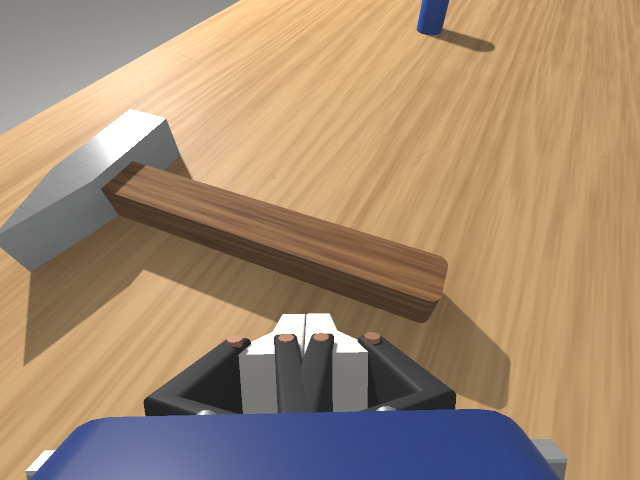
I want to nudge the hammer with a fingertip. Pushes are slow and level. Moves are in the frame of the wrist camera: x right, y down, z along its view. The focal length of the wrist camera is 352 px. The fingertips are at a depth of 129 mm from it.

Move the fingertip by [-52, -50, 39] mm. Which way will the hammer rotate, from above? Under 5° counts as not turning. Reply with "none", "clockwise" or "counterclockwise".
counterclockwise
